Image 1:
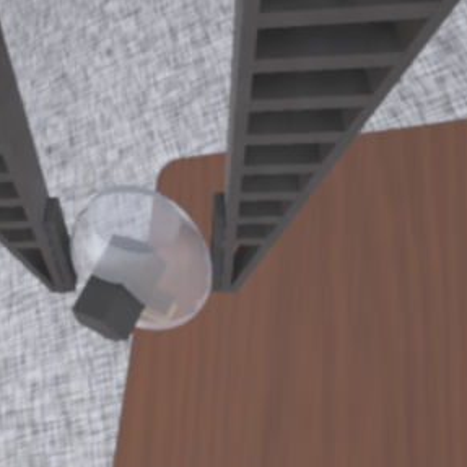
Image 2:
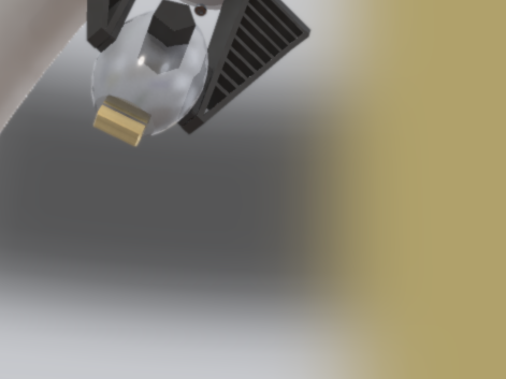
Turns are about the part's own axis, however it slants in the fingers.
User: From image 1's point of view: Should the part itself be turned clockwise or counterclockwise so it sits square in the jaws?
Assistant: counterclockwise

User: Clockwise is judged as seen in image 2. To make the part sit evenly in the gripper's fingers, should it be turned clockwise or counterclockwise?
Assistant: clockwise
